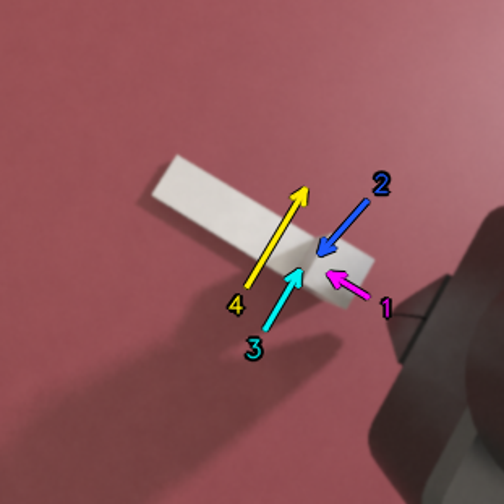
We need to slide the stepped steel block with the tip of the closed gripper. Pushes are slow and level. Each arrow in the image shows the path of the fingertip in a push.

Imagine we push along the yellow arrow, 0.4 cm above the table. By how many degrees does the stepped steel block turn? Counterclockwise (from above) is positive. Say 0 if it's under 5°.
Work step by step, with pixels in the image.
The push goes from (247, 286) to (304, 189).
In the image, it goes mostly up.
The center of mass is at (288, 248).
The push's line passes left of the center of mass.
Pushing up, left of the center of mass, turns it clockwise.
Answer: -52
